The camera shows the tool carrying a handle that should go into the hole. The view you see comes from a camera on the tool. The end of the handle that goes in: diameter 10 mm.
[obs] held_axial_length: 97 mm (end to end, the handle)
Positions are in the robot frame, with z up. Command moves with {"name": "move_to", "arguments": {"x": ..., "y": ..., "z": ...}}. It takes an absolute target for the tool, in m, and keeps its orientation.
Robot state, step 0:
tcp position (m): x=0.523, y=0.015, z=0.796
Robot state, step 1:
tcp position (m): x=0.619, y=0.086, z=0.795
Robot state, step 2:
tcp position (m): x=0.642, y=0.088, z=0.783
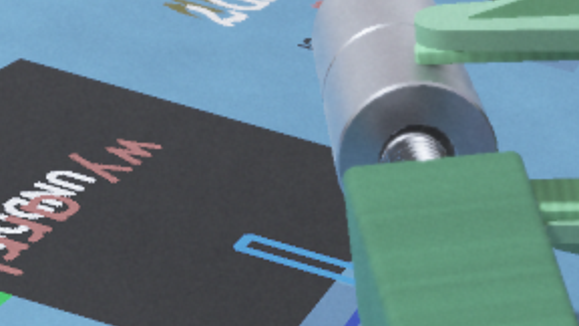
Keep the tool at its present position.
{"name": "move_to", "arguments": {"x": 0.642, "y": 0.088, "z": 0.783}}
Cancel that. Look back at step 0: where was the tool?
x=0.523, y=0.015, z=0.796
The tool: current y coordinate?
0.088
